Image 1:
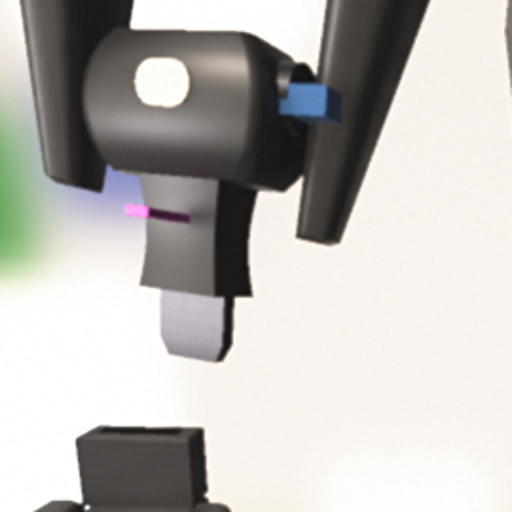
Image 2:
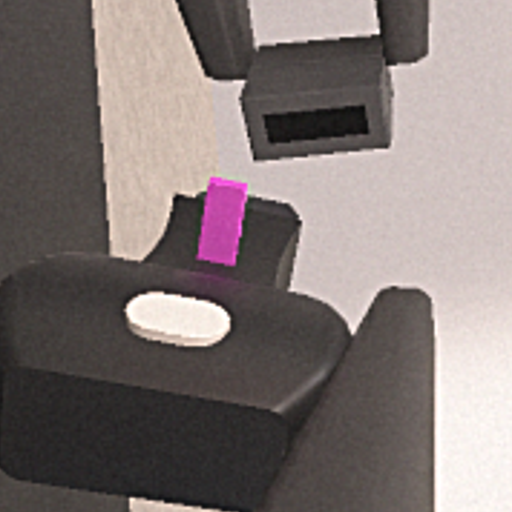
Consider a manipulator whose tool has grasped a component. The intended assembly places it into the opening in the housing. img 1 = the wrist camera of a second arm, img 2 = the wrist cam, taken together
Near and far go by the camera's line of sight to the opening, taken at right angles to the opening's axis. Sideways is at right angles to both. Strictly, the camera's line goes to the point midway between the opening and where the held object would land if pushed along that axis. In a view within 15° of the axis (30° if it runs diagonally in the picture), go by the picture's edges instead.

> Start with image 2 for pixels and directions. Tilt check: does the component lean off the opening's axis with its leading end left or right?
right
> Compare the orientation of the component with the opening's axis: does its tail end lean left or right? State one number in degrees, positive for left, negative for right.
4
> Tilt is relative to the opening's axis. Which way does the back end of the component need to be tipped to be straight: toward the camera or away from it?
The back end needs to be tipped toward the camera.
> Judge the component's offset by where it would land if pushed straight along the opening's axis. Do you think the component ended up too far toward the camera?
No
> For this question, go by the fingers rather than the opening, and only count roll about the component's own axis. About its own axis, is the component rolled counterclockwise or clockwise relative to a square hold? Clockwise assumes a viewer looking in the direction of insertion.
clockwise
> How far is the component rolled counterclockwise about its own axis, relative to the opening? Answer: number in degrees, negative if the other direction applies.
-20
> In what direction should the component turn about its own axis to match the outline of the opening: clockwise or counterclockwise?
counterclockwise
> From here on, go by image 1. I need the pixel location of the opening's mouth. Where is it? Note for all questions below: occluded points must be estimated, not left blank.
(141, 431)
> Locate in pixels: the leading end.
(195, 358)
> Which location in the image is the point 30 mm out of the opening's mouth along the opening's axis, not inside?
(123, 244)
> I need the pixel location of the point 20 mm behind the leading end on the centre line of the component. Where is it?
(199, 236)
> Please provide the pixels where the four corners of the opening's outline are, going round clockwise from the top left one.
(95, 433), (106, 427), (185, 429), (177, 435)
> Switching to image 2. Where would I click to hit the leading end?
(251, 204)
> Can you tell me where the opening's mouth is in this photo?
(316, 124)
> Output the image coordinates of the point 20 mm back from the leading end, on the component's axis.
(215, 285)
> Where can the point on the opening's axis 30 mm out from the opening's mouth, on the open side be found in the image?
(298, 223)
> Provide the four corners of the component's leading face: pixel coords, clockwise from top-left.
(215, 187), (290, 204), (287, 220), (212, 204)
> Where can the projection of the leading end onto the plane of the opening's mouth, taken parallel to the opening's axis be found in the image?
(261, 167)
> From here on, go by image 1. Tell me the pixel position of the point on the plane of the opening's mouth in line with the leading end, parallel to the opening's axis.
(199, 425)
